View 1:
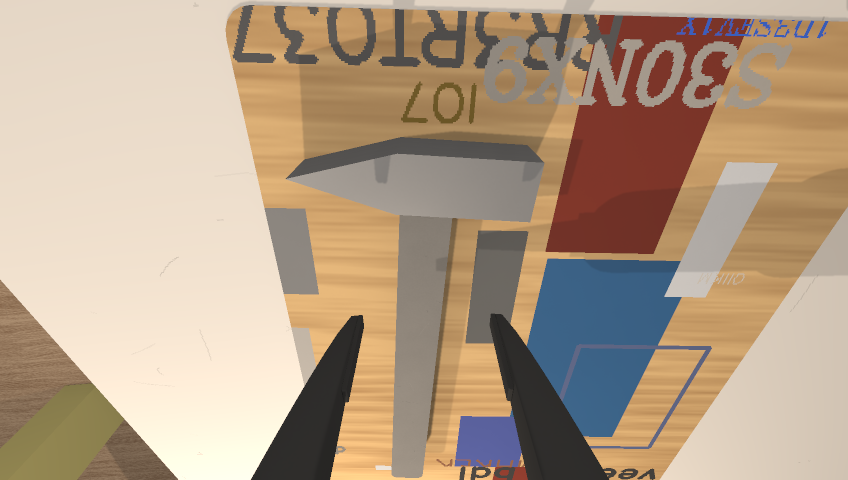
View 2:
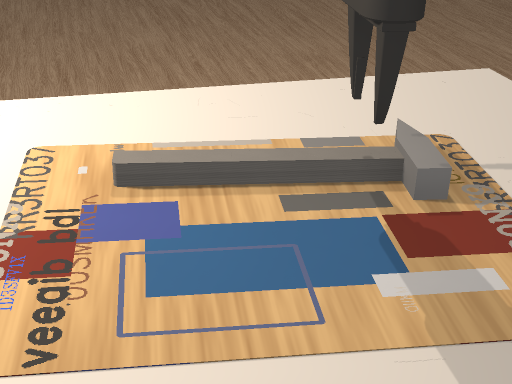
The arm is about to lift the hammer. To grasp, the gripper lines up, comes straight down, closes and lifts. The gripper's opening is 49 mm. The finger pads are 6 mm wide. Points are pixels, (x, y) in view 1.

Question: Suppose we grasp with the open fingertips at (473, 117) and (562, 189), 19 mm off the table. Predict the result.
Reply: It slips out as the fingers close.
